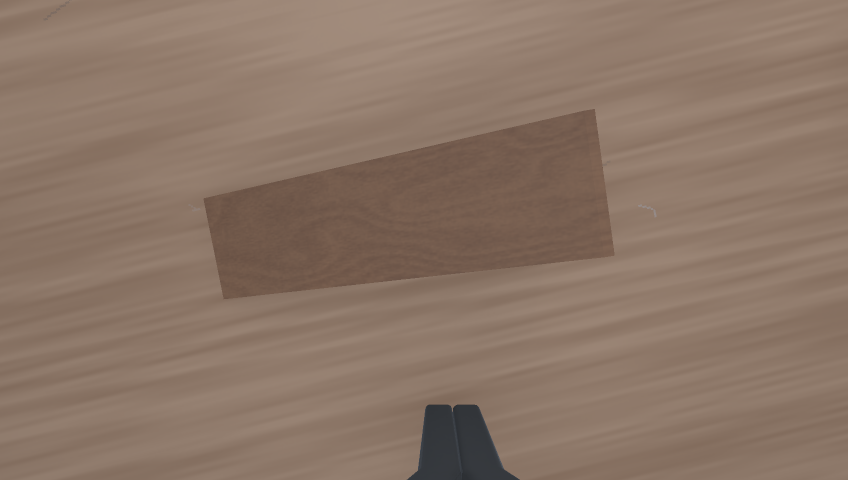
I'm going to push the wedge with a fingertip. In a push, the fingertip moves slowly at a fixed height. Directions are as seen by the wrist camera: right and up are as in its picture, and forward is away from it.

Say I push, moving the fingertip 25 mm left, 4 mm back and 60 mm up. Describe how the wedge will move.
It slides, and turns clockwise by about 40° (seen from above).

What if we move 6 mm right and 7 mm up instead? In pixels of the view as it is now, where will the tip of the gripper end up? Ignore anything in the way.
[473, 409]

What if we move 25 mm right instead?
[547, 438]

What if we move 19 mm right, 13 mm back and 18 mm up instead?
[540, 385]
